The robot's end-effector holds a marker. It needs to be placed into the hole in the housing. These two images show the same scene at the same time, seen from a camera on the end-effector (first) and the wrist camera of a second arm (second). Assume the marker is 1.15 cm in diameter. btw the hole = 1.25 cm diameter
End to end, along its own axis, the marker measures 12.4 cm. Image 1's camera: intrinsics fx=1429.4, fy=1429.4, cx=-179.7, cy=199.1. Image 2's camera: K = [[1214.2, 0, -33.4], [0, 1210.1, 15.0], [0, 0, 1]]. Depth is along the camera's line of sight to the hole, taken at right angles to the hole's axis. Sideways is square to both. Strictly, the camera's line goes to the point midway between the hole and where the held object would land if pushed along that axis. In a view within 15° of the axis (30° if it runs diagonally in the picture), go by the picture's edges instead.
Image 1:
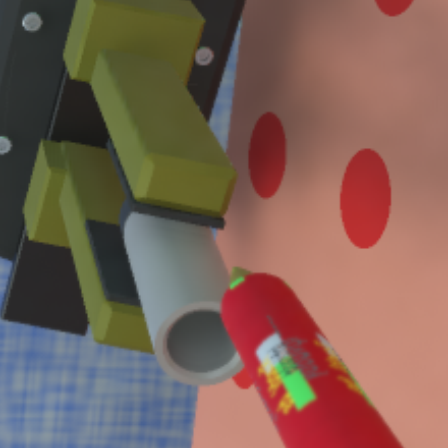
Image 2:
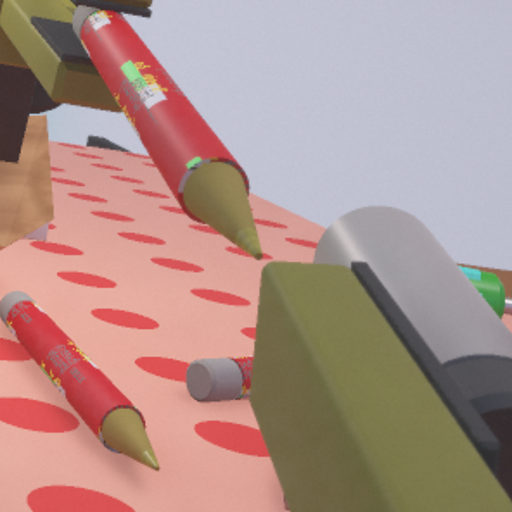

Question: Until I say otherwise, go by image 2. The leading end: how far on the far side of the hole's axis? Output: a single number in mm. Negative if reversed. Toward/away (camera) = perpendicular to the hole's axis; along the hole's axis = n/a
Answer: -7.4
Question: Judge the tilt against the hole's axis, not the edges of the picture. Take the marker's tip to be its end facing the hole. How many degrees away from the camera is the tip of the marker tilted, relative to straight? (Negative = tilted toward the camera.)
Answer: 10°
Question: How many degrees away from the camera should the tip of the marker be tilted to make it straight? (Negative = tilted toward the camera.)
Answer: -10°
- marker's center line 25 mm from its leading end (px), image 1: (261, 313)
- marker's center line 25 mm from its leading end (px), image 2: (209, 185)
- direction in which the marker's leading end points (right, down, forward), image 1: [0.12, -0.22, 0.97]
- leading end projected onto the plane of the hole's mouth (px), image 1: (234, 266)
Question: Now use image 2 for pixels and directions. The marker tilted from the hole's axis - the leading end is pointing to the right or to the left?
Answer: right
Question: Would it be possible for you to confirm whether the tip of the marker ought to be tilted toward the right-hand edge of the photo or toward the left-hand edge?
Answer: It ought to be tilted toward the left-hand edge.
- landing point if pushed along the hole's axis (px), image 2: (260, 259)
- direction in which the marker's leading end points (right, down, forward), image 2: [0.08, 0.26, -0.96]
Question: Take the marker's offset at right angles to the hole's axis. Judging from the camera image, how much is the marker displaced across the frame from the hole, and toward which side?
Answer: 13.8 mm toward the left
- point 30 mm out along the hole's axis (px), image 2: (333, 195)
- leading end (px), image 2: (258, 256)
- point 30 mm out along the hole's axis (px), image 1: (236, 440)
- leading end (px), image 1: (235, 269)
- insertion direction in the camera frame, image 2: [-0.10, 0.17, -0.98]
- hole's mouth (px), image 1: (203, 344)
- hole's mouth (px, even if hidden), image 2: (376, 264)
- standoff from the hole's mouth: 1.2 mm
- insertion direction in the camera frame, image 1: [0.07, -0.41, 0.91]
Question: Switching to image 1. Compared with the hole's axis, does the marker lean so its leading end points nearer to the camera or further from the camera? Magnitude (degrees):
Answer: 11° further
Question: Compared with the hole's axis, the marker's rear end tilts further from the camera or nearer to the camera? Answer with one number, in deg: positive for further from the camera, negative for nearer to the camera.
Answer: -11
